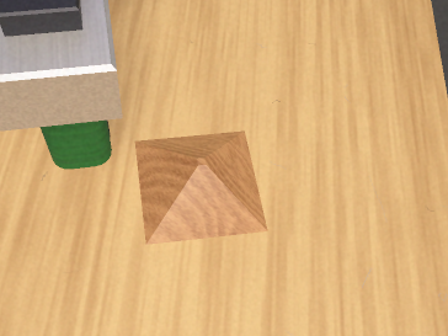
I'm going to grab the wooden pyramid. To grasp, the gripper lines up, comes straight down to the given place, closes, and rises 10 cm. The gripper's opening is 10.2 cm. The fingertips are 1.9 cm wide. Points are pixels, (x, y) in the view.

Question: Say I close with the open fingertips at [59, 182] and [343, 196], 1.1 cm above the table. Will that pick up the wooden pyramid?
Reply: No.
